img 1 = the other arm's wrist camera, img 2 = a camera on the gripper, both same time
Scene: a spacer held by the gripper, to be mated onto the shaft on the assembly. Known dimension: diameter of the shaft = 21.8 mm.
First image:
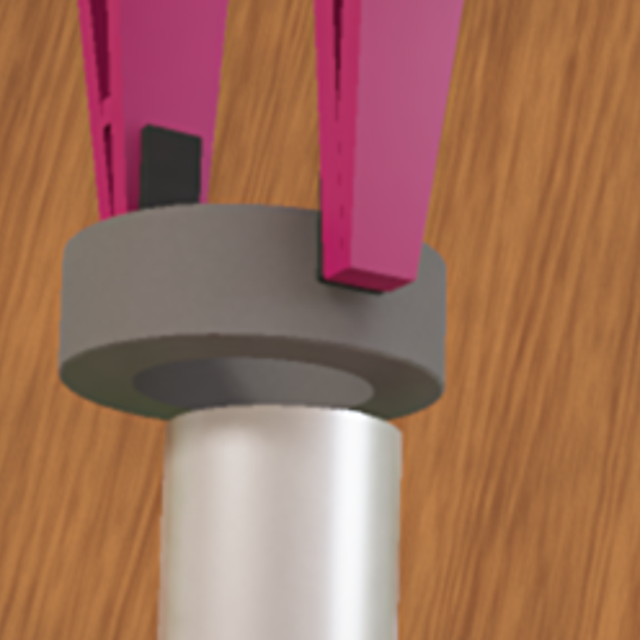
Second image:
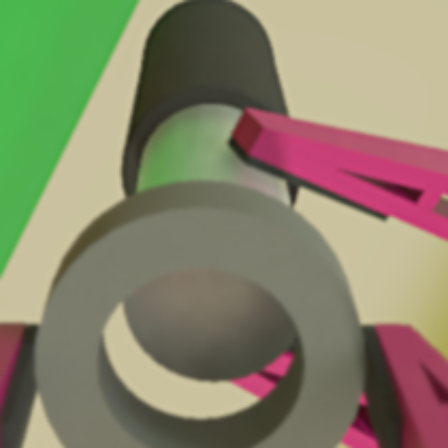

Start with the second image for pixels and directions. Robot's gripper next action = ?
Shift the spacer 1.7 mm right and 2.4 mm toward the camera. Then slide it straight on.
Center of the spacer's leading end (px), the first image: x=253, y=388
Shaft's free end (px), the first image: x=283, y=432
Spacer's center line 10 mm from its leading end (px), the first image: x=256, y=283
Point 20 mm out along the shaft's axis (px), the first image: x=289, y=222
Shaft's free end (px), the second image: x=215, y=296
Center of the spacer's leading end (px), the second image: x=201, y=329
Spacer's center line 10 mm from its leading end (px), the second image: x=201, y=362
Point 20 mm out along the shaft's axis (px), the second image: x=217, y=361
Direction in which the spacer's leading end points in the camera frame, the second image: [-0.05, -0.34, 0.94]
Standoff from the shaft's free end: 4.1 mm
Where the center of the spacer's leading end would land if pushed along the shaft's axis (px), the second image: x=201, y=316
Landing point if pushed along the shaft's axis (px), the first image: x=251, y=432
